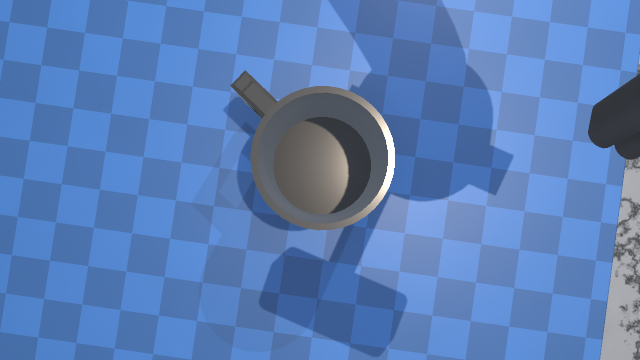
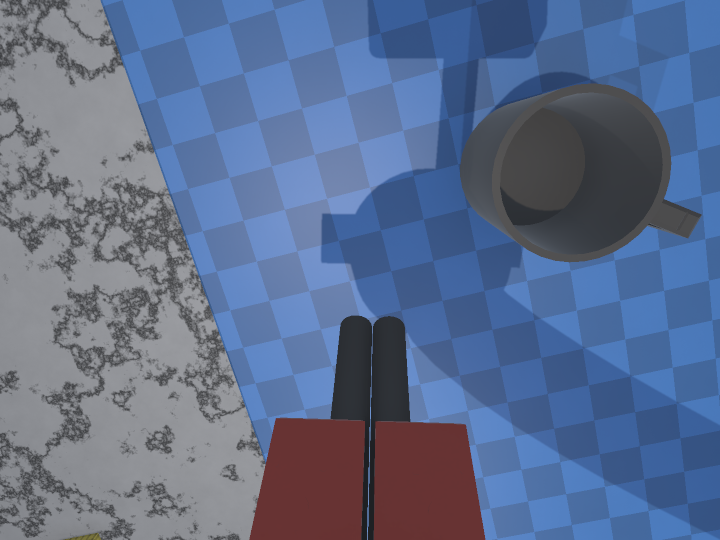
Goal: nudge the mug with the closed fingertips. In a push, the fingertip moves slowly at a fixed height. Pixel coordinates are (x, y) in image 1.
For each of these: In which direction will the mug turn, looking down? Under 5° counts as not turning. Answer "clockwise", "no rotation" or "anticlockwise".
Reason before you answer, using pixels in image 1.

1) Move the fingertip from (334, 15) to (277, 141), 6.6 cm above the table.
Center of mass: (315, 156)
Looking along the push, its line passes 2.1 cm right of the center of mass.
Pushing on the right turns it counterclockwise.
Answer: anticlockwise
